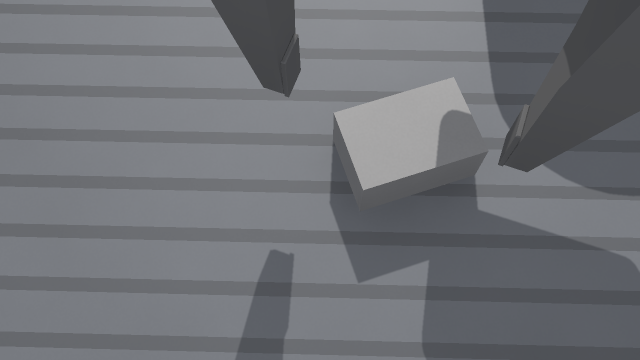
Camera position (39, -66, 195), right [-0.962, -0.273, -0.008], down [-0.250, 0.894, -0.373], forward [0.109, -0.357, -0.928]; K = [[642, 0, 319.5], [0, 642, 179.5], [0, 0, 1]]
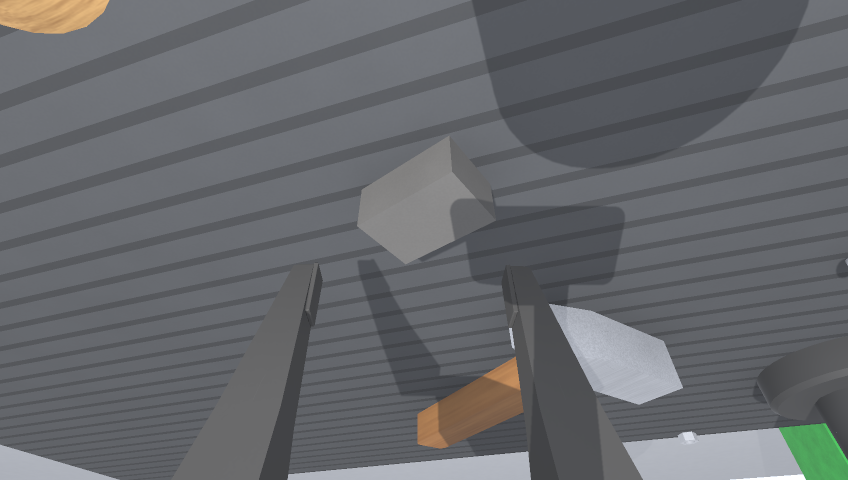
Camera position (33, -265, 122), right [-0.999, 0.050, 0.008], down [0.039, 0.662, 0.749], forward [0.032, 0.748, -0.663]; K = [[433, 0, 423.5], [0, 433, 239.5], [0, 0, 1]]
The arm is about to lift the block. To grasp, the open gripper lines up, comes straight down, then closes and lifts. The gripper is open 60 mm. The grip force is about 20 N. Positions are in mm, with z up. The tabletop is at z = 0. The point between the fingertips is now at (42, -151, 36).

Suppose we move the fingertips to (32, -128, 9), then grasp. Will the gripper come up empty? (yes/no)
yes

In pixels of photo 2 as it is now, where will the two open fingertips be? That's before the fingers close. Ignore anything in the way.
(368, 251) and (514, 253)

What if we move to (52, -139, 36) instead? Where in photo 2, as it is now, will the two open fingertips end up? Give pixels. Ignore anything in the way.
(302, 293) and (473, 295)
